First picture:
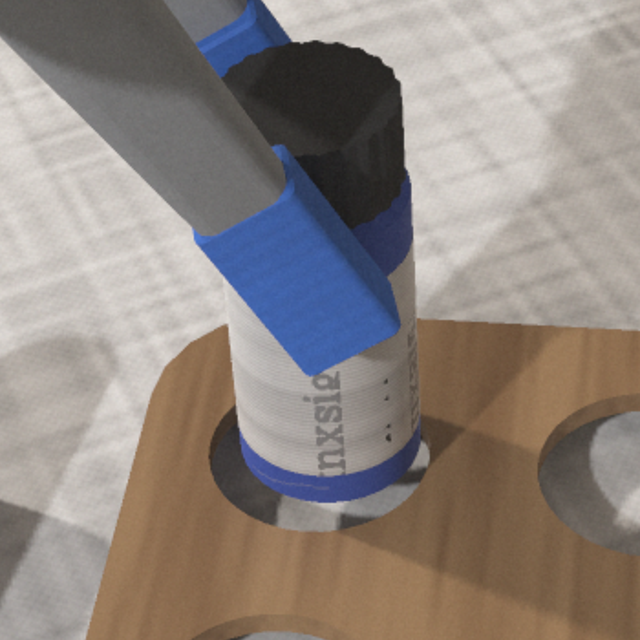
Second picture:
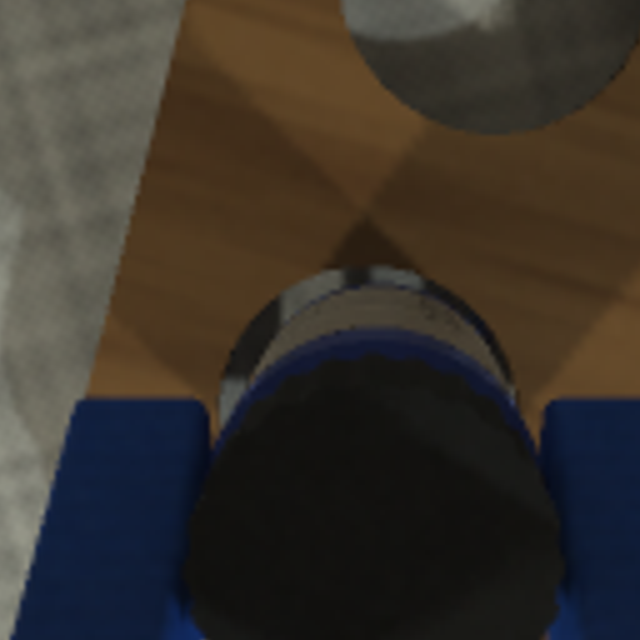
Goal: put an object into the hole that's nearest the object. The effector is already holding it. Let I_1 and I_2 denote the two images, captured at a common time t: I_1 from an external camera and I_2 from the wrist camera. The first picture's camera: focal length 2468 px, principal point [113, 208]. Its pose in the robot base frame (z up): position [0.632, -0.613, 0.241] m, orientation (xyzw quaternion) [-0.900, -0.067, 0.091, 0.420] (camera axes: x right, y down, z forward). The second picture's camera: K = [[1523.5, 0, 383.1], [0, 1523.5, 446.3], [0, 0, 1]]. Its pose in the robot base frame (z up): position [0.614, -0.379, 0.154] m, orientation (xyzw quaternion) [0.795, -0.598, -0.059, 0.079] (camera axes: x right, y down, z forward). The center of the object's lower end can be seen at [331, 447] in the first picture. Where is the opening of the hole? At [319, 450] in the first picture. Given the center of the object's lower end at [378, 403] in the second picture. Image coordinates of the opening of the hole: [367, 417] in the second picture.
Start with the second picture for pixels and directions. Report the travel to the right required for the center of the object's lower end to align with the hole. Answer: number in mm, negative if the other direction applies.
-1.0
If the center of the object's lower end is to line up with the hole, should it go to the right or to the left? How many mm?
left, 1.0 mm
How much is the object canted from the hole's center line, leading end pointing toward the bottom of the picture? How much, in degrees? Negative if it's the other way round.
0
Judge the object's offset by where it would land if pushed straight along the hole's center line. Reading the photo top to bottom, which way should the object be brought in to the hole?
Toward the bottom
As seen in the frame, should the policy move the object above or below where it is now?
Below
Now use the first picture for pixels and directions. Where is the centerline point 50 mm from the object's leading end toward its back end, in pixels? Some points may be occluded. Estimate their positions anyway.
[309, 149]
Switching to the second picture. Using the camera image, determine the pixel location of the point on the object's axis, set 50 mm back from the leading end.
[374, 536]
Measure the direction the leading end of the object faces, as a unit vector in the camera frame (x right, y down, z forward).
[0.00, -0.20, 0.98]
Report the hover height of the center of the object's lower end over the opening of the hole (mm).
1.2 mm
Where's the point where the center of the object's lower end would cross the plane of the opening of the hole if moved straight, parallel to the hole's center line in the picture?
[378, 401]
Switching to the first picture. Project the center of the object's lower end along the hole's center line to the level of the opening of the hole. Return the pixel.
[331, 454]
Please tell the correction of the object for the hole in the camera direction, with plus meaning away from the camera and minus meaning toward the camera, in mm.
+0.9 mm
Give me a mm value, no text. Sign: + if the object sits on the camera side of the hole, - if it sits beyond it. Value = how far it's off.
0.9
